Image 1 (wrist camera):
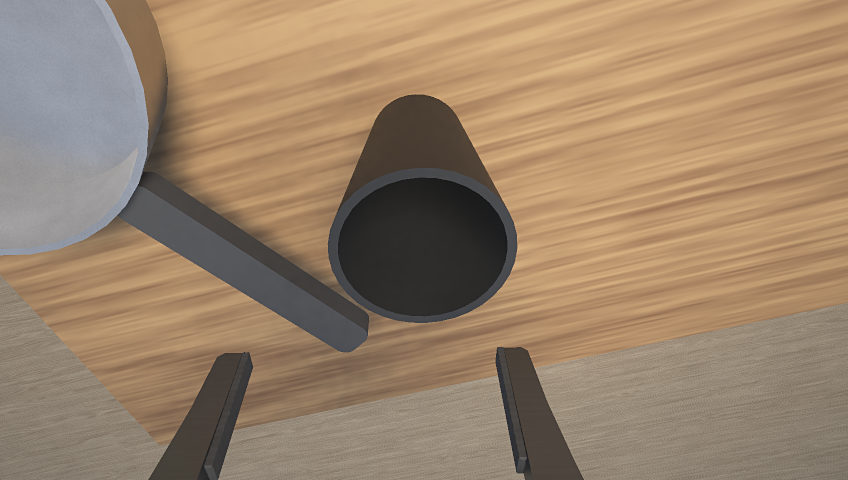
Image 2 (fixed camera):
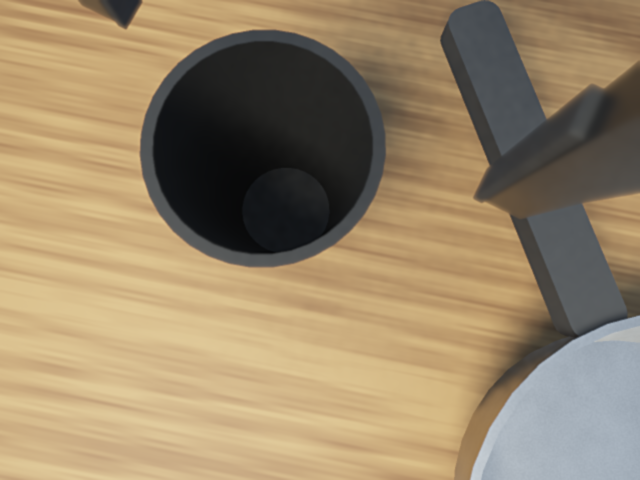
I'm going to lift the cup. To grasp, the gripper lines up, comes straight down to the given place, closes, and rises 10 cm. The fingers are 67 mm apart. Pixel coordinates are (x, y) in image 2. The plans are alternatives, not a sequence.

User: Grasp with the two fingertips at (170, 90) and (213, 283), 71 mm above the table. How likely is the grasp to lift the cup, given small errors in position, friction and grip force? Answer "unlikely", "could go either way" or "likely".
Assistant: unlikely

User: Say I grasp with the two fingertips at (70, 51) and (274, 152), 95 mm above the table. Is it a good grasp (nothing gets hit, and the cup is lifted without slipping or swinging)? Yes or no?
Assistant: Yes
